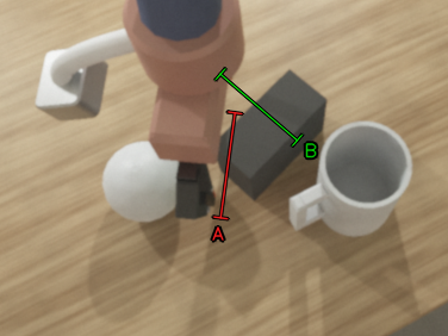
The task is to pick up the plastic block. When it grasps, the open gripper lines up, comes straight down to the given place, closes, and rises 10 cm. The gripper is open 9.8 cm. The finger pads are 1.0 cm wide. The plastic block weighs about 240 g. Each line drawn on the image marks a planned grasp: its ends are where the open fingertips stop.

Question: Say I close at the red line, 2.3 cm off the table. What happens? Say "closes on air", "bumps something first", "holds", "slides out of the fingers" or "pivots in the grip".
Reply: slides out of the fingers
